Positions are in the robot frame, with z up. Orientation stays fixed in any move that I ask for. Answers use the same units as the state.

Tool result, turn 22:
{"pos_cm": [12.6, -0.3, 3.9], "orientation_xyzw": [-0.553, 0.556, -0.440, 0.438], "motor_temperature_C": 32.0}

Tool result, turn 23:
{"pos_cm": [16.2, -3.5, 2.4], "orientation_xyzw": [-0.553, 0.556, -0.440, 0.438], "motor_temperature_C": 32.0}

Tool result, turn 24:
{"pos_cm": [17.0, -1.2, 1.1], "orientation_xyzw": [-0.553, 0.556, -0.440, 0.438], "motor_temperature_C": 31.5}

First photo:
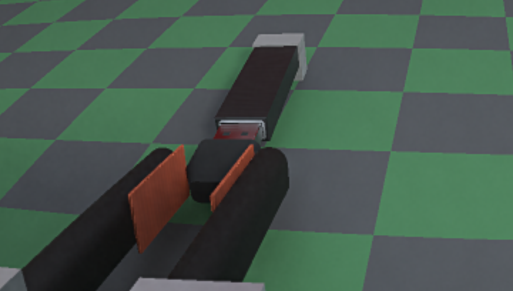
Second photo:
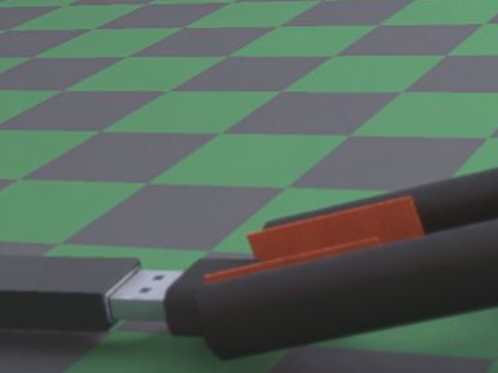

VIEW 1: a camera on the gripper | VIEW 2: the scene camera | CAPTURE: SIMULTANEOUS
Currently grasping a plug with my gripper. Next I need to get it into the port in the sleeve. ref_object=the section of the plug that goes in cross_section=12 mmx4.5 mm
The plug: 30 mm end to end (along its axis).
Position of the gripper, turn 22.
[12.6, -0.3, 3.9]
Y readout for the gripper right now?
-1.2
